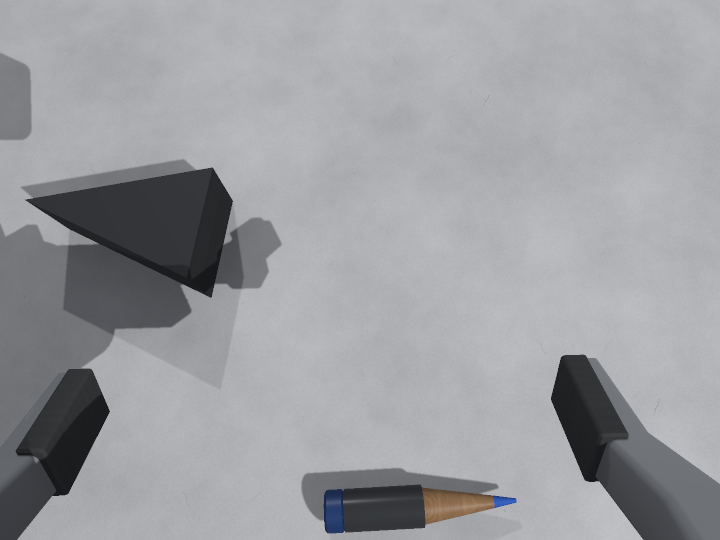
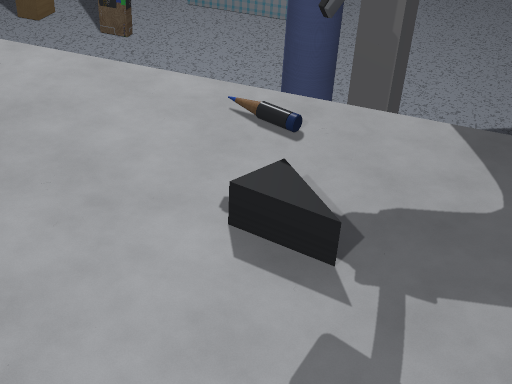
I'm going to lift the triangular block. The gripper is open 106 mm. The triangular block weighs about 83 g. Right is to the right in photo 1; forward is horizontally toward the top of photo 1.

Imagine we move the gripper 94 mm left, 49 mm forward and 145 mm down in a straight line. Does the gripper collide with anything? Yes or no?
Yes
